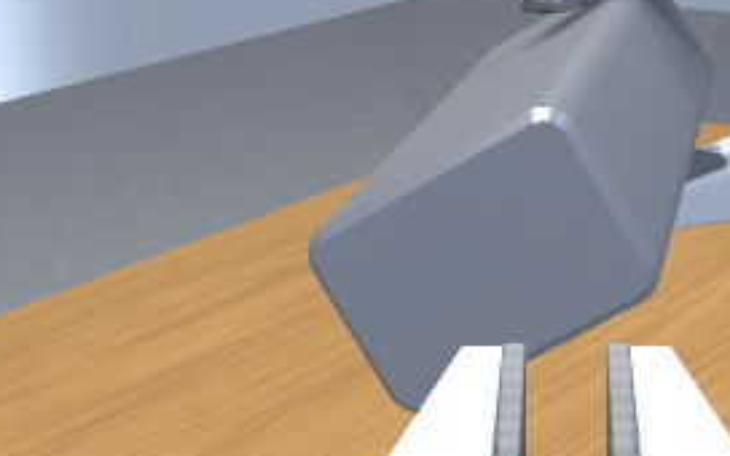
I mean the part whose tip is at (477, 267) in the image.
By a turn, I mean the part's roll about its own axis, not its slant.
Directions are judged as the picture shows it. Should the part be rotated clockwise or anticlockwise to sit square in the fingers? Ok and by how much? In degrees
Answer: clockwise, 19 degrees
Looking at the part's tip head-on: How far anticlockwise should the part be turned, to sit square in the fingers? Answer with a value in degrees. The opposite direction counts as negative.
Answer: -19
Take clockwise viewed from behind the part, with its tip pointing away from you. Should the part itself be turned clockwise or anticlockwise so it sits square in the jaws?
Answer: anticlockwise
